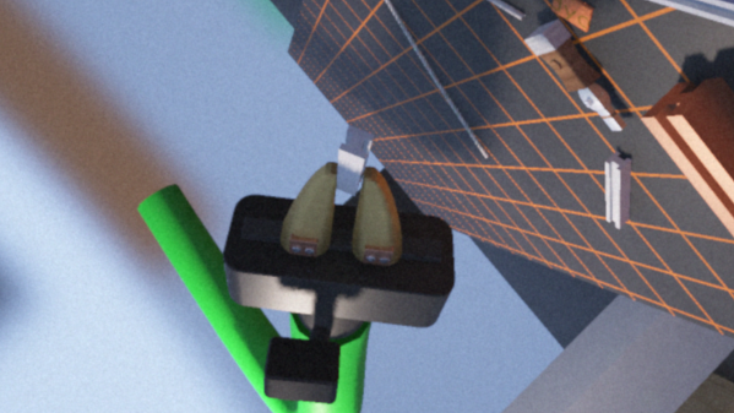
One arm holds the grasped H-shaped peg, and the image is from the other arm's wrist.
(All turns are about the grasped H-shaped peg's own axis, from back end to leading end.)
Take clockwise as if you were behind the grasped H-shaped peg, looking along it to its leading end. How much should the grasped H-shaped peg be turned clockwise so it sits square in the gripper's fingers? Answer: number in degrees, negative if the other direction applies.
+16
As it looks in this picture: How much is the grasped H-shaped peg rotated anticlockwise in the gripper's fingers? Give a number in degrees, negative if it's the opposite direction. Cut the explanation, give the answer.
-16
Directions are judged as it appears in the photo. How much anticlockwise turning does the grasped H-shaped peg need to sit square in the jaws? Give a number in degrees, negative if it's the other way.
+16
